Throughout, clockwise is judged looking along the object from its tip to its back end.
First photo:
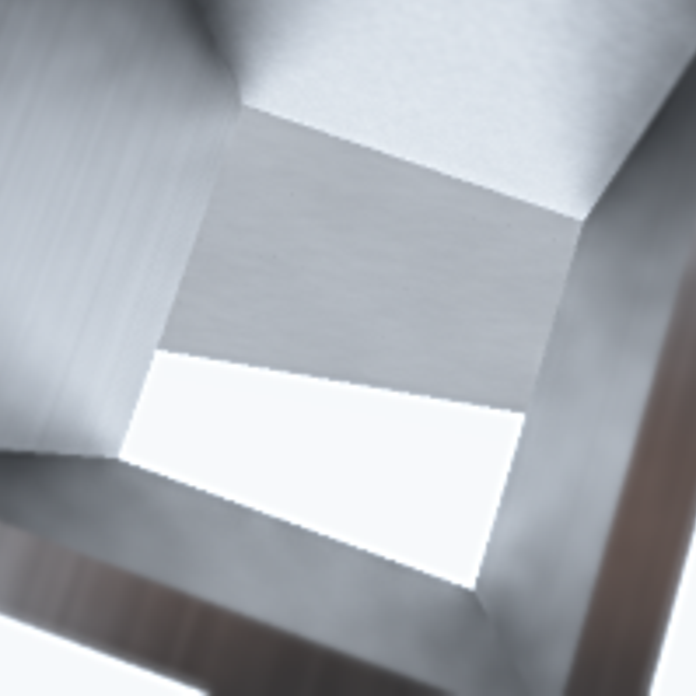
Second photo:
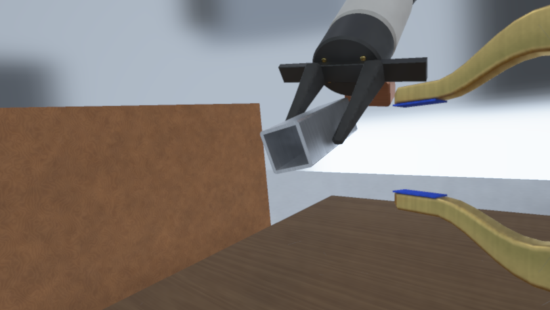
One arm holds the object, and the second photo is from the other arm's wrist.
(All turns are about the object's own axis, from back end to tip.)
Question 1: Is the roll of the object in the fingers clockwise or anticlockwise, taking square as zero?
anticlockwise
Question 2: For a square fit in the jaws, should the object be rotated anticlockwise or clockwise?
clockwise
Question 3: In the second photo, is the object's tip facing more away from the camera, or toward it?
toward
